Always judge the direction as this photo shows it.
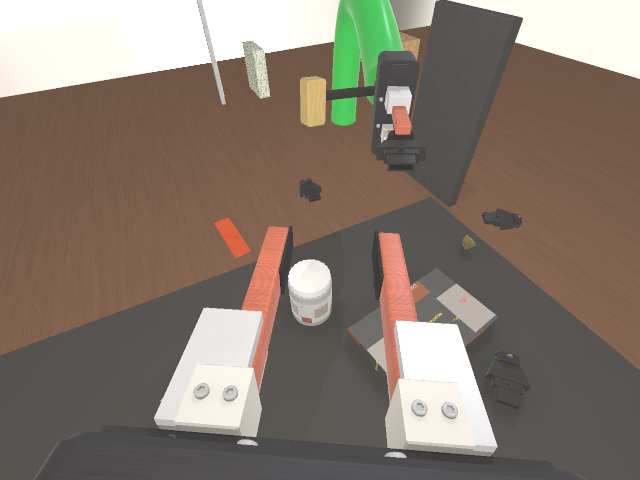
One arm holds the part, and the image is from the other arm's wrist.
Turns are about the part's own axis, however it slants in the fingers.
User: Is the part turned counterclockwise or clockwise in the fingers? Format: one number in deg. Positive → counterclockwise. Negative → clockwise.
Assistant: 4
